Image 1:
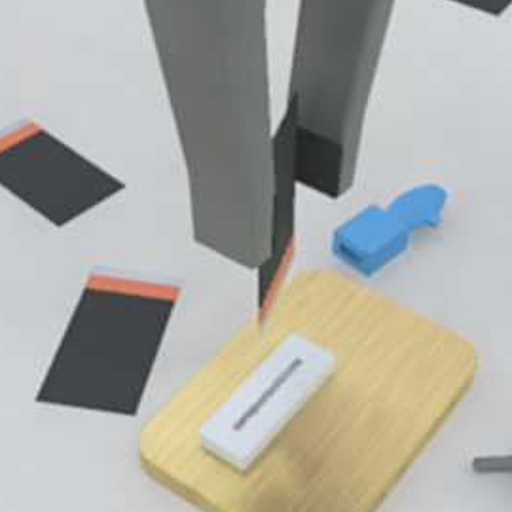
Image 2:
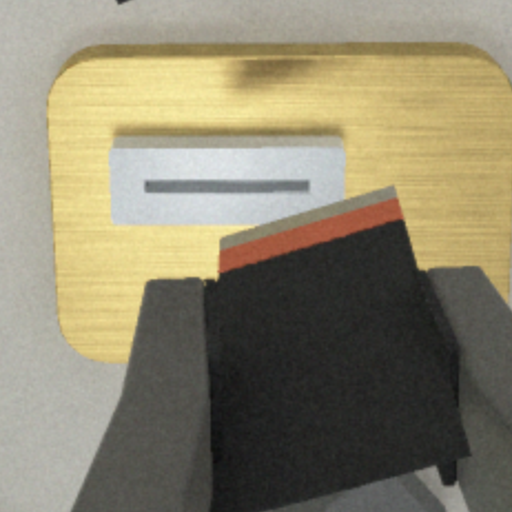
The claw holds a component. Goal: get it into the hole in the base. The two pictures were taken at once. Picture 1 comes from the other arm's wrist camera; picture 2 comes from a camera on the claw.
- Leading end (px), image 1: (276, 294)
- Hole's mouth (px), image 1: (268, 392)
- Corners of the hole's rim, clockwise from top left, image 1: (297, 356), (304, 360), (238, 431), (231, 426)
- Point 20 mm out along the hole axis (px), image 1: (268, 345)
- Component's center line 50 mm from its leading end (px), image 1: (278, 149)
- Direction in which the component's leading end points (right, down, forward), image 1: [-0.04, 0.67, 0.74]
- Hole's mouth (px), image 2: (227, 187)
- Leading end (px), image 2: (307, 214)
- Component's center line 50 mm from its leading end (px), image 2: (329, 445)
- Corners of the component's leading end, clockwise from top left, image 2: (220, 237), (393, 184), (395, 191), (223, 243)
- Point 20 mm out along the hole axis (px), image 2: (224, 244)
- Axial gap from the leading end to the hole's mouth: 23.5 mm
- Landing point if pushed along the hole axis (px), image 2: (299, 150)
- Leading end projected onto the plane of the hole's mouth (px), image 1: (276, 350)

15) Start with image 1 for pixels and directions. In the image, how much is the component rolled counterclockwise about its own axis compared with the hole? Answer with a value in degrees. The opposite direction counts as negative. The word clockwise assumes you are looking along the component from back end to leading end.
+19

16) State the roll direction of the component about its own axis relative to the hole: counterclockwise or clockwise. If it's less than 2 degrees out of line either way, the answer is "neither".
Counterclockwise

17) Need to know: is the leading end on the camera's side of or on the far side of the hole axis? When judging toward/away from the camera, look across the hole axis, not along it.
Far side

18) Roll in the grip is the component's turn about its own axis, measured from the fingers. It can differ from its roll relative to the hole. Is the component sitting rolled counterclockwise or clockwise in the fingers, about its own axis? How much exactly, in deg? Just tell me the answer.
Counterclockwise, 19 degrees

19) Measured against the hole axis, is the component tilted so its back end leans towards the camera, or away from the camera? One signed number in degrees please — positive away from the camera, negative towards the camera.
-1

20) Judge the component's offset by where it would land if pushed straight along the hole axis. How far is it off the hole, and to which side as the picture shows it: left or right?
2.0 mm to the right

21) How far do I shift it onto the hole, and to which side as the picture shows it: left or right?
2.0 mm to the left
